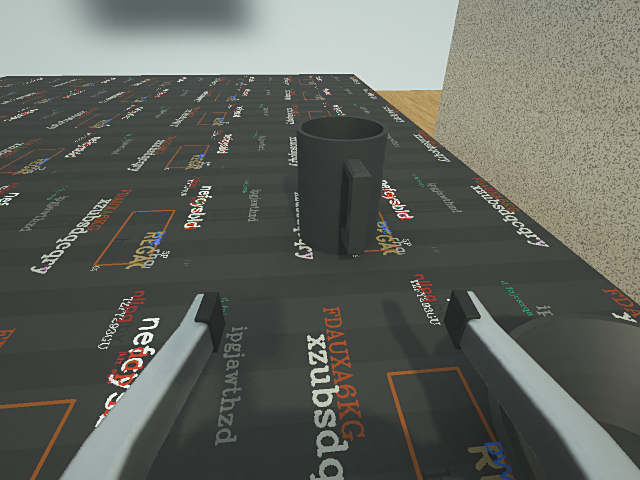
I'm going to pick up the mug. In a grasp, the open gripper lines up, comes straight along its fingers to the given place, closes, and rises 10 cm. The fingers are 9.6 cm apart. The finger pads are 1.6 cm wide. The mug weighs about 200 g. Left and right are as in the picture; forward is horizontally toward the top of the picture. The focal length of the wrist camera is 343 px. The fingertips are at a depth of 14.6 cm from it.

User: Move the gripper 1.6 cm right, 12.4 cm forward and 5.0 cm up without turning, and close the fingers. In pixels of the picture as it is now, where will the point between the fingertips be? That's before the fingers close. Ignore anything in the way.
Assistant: (355, 113)

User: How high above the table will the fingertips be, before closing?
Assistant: 11.0 cm

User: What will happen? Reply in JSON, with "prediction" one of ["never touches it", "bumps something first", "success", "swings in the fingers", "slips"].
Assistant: {"prediction": "never touches it"}

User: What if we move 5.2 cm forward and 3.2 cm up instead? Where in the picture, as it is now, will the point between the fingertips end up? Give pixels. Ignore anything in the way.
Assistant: (333, 186)

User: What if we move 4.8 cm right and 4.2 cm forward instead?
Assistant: (423, 250)

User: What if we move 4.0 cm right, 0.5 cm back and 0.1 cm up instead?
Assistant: (432, 314)
